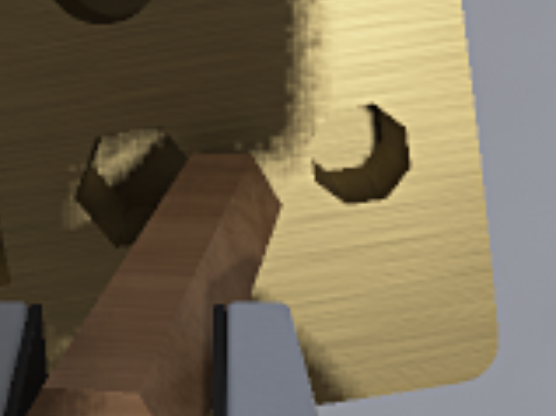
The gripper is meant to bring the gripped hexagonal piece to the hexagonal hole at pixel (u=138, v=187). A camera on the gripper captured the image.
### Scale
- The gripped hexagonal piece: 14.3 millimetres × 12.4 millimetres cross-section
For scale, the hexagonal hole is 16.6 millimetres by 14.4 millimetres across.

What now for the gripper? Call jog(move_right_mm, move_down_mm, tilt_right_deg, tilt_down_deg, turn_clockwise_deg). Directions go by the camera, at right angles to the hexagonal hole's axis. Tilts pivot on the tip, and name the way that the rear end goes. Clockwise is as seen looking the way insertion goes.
jog(-10.5, -0.6, 9, -7, -8)
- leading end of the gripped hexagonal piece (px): [223, 203]
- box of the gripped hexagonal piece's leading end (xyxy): [168, 152, 278, 252]
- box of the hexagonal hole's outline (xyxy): [76, 128, 200, 246]
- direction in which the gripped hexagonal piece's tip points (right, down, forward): [0.15, -0.34, 0.93]
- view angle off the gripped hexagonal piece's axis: 20°

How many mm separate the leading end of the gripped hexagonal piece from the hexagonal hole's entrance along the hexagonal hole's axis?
Hard to tell from nearly end-on: probably 5 to 22 mm. A side view would settle it.
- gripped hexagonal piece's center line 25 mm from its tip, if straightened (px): [226, 249]
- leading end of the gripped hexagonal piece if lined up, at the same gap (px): [135, 198]
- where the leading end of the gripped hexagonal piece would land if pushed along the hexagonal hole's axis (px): [222, 192]
